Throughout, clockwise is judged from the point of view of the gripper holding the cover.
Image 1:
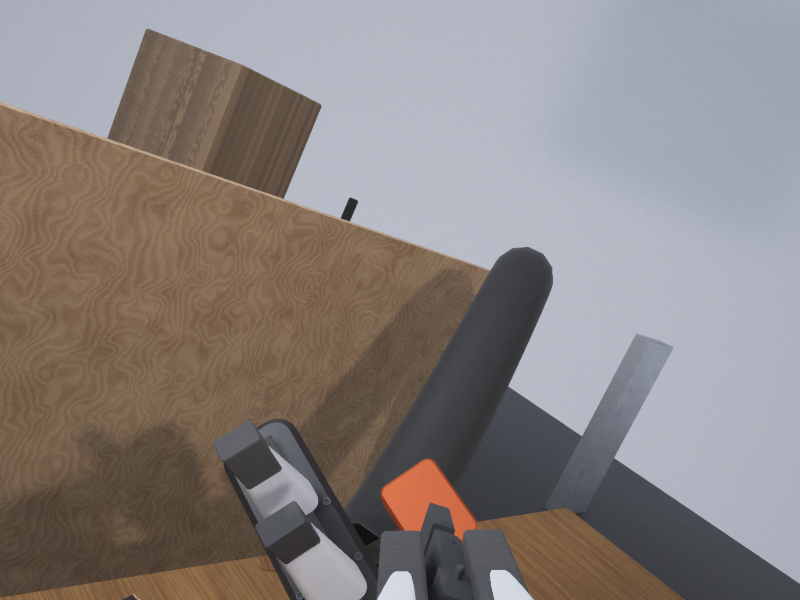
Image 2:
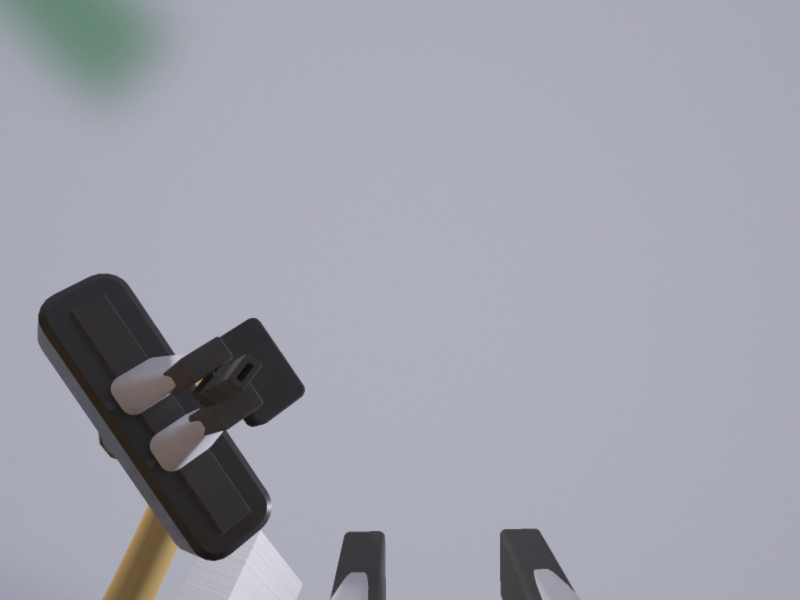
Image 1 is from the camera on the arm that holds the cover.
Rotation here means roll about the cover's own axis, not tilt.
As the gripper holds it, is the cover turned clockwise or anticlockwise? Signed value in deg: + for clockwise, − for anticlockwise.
19
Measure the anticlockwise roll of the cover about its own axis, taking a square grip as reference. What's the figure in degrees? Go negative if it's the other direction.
-19
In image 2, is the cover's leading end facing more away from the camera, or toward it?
toward
